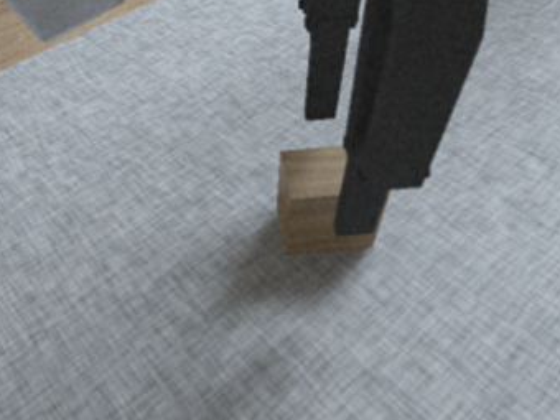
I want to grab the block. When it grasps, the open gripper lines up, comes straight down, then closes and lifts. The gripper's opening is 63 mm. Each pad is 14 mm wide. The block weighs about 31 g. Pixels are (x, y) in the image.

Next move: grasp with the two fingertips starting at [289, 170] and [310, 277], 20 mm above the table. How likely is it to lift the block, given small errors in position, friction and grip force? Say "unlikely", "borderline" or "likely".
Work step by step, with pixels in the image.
Way in: clear.
The fingers overlap it by 21 mm from their tips.
Width at the pads: 30 mm
Once gripped, the pads press on it head-on.
Weight: about 31 g
Center of mass: [327, 200], 17 mm horizontally from the middle of where it's gripped
The pads can hold that.
Answer: likely
